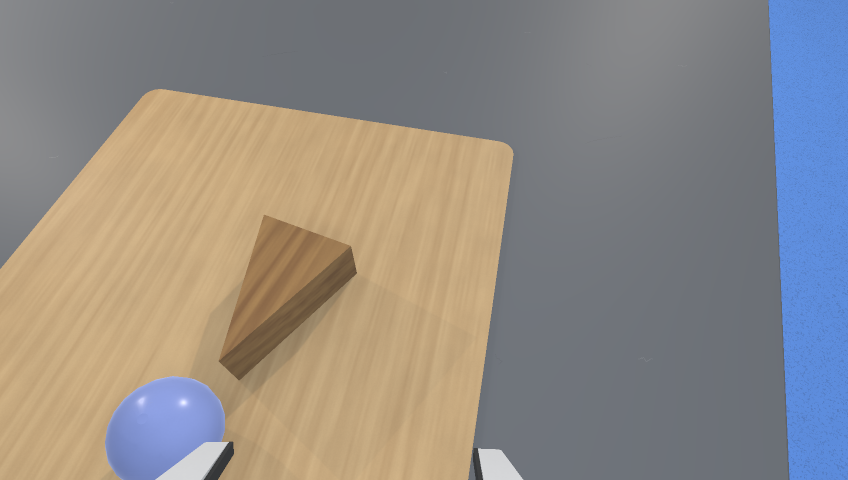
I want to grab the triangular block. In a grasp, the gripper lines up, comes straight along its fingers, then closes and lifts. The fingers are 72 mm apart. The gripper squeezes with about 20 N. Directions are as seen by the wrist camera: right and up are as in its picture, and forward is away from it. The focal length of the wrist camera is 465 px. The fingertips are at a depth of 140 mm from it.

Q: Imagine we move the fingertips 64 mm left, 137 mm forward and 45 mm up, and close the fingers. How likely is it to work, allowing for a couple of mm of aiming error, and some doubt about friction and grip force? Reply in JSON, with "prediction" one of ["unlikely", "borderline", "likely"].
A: {"prediction": "borderline"}

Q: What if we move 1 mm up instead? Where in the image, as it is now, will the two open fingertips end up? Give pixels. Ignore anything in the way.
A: (234, 444) and (473, 450)

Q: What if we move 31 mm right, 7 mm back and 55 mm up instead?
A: (333, 267) and (585, 274)

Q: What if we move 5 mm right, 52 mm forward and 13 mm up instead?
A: (296, 358) and (470, 363)

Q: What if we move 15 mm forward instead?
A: (252, 426) and (468, 432)
